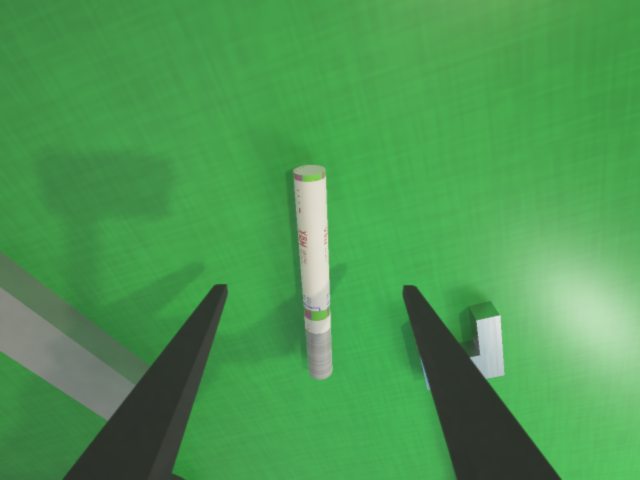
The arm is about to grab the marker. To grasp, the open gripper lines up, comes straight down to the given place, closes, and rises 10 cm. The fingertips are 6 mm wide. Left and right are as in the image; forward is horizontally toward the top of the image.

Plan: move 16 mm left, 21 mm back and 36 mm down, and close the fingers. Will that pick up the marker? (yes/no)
no
